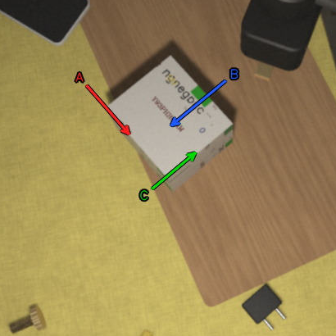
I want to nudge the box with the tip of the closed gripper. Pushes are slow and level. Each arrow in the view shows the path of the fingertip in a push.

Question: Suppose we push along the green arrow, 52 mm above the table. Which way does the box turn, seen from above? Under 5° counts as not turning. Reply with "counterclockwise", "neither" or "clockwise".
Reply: counterclockwise
